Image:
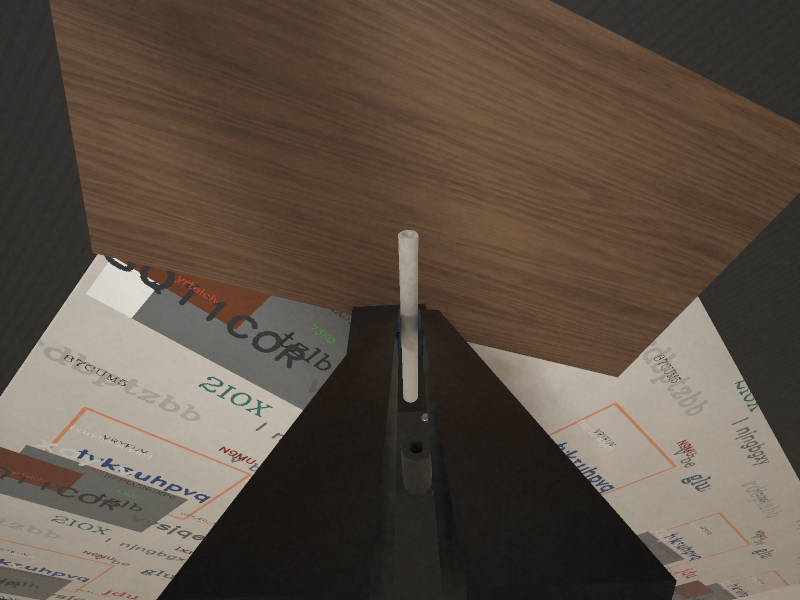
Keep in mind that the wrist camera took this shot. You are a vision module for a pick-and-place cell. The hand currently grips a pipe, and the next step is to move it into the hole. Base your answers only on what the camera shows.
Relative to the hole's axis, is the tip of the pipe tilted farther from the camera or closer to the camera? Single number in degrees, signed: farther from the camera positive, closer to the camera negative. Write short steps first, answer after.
Tip at [410, 396]
50 mm back along its center line: [409, 299]
If it were straight, that would be at [406, 300]
The difference has a component of 0.8 px farther from the camera
At about 1.78 px/mm, that's 0.8 / 1.78 = 0.4 mm
Its rear end leans asin(0.4 / 50) = 0° that way
=> 0
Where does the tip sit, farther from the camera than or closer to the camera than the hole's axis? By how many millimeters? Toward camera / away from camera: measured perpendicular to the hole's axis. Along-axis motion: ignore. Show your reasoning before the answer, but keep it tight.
Tip at [410, 396], hole at [416, 446]
Gap along the axis ≈ 24.2 mm
Pushed straight in, it lands at [411, 430]
Its miss has a component of 16.3 px farther from the camera
Scale that way ≈ 2.0 px/mm
Offset = 16.3 / 2.0 = 8.2 mm
=> Farther, 8.2 mm
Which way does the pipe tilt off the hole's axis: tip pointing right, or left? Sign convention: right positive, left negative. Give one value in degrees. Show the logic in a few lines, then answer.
Tip at [410, 396]
50 mm back along its center line: [409, 299]
If it were straight, that would be at [406, 300]
The difference has a component of 2.4 px right
At about 2.98 px/mm, that's 2.4 / 2.98 = 0.8 mm
Its rear end leans asin(0.8 / 50) = 1° that way, so its tip points left
=> -1
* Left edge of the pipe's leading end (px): [403, 396]
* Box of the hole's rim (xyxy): [409, 440, 423, 453]
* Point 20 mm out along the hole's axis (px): [415, 419]
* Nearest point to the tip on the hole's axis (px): [415, 412]
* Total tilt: 1 degree
